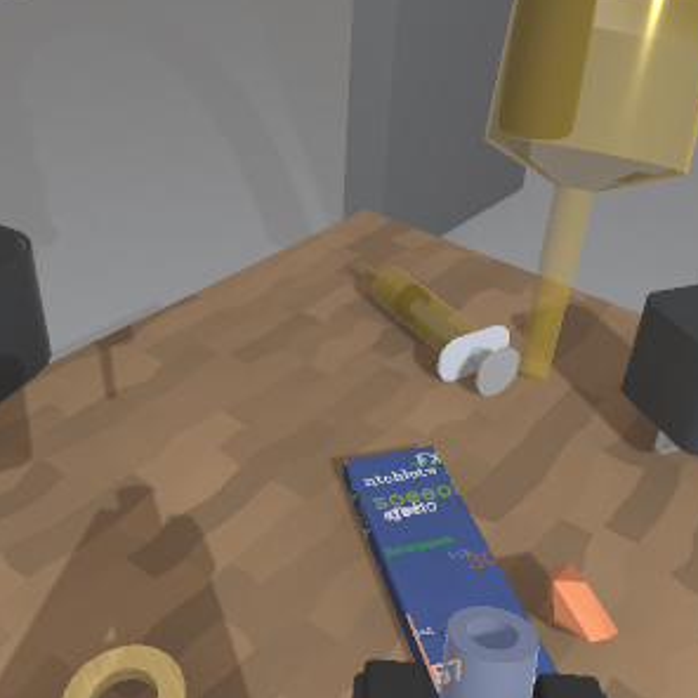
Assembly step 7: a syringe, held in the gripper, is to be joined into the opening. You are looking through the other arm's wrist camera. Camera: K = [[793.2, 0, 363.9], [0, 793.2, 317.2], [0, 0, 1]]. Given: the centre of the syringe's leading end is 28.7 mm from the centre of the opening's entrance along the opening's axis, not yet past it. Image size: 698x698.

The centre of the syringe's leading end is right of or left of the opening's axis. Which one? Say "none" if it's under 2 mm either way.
none
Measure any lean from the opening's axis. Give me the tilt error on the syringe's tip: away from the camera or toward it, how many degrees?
Toward the camera, 4.5°
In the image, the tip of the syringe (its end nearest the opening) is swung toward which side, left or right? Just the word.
left
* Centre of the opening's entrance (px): (492, 633)
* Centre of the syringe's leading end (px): (531, 376)
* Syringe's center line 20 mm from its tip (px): (578, 174)
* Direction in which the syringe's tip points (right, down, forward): [-0.19, 0.97, 0.18]
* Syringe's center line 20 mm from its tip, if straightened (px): (557, 171)
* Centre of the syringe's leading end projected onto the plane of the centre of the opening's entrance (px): (497, 631)
